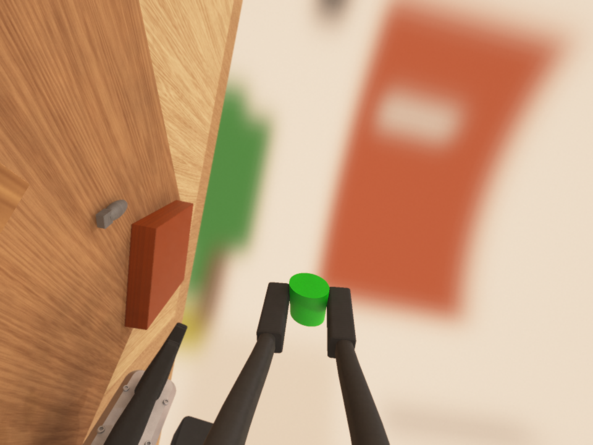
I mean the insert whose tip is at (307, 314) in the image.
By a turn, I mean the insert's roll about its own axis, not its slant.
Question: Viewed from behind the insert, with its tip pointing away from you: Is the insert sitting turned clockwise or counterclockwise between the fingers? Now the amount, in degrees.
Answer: 12 degrees clockwise
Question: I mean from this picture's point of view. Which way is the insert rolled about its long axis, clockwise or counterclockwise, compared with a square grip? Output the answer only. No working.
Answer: Clockwise
